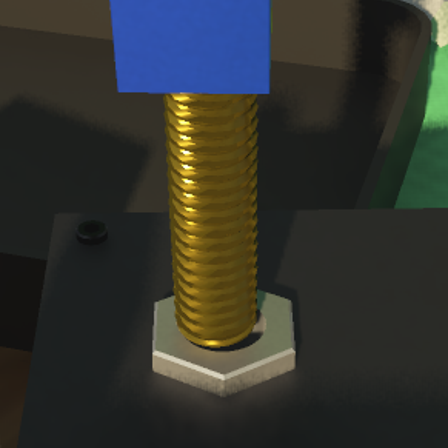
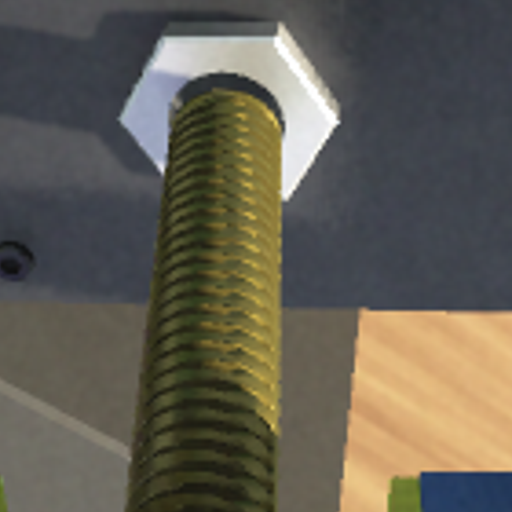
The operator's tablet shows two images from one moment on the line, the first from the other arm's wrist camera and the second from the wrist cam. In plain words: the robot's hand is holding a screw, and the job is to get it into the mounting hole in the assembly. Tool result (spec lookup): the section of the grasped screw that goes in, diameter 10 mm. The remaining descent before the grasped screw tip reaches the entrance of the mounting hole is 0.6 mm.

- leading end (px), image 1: (216, 320)
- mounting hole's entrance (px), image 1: (223, 324)
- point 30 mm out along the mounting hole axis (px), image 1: (220, 107)
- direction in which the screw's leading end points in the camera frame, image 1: [0.00, 0.78, 0.63]
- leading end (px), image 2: (225, 134)
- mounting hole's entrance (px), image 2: (226, 122)
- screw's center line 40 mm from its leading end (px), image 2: (204, 462)
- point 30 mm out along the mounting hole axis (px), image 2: (169, 347)
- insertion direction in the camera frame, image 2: [0.10, -0.62, 0.78]
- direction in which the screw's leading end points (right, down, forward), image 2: [0.00, -0.62, 0.78]
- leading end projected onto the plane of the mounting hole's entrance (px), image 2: (226, 131)
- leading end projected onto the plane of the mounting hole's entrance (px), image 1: (216, 324)

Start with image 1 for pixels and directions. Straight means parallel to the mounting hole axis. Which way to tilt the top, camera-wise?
Away from the camera.

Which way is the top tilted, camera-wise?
Toward the camera.

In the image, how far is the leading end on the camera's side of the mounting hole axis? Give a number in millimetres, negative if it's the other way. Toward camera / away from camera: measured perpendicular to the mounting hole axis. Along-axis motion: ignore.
0

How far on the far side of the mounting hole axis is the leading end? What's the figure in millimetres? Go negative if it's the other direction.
0

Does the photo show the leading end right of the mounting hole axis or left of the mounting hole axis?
left

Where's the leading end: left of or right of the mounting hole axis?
left
